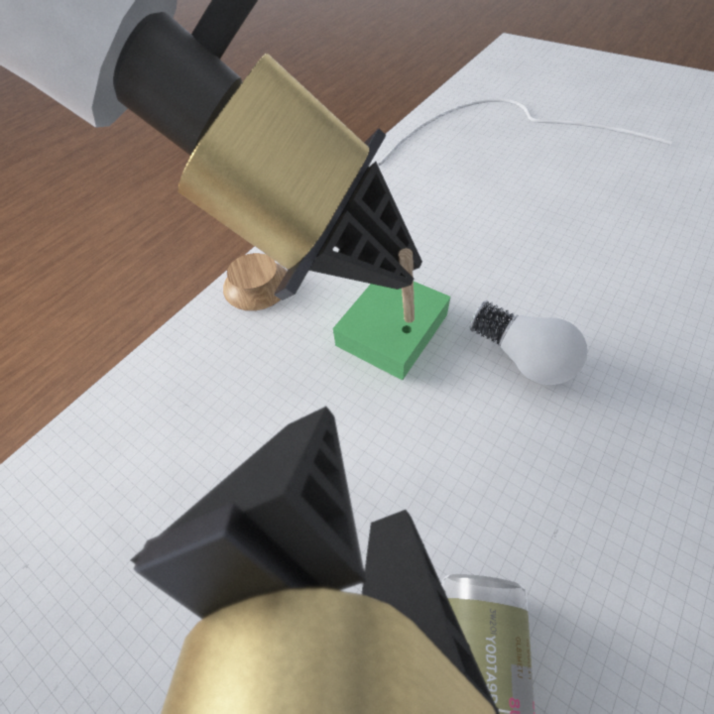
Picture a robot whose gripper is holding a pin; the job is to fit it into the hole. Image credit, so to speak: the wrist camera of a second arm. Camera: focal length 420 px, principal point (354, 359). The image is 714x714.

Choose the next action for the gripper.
Tilt the pin's rear end 4° right and 13° farther from the camera, pivoting on its leading end. Move the pin 1.2 mm left. Then guide it straight in.
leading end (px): (409, 318)
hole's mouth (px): (406, 329)
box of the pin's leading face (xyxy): [404, 313, 414, 322]
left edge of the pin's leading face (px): (404, 318)
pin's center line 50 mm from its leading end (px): (407, 280)
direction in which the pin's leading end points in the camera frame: [0.15, 0.35, 0.92]
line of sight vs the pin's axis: 26°
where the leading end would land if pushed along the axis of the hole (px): (408, 329)
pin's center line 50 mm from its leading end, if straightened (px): (414, 265)
